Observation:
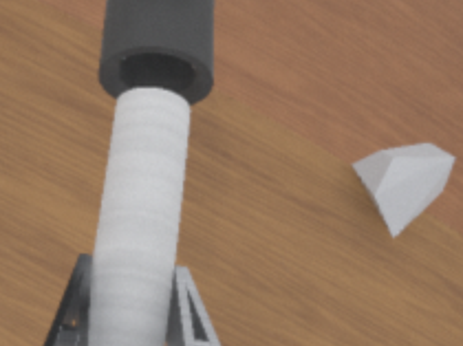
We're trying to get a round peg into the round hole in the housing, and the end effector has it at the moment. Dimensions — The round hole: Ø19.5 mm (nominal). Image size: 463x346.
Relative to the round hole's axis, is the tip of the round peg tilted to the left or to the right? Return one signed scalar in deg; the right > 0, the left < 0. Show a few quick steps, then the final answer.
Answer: Tip at (153, 108)
50 mm back along its center line: (126, 314)
If it were straight, that would be at (136, 316)
The difference has a component of 10.0 px to the left
At about 4.82 px/mm, that's 10.0 / 4.82 = 2.1 mm
Its rear end leans asin(2.1 / 50) = 2° that way, so its tip points to the right
Answer: +2

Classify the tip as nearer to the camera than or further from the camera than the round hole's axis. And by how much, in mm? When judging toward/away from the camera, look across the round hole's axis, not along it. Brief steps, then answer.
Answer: Tip at (153, 108), round hole at (155, 80)
Gap along the axis ≈ 10.9 mm
Pushed straight in, it lands at (155, 70)
Its miss has a component of 10.3 px nearer to the camera
Scale that way ≈ 2.27 px/mm
Offset = 10.3 / 2.27 = 4.5 mm
Answer: 4.5 mm nearer
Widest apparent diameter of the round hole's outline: 79 px
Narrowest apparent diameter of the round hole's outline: 43 px
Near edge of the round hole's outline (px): (157, 57)
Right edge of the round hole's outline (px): (194, 83)
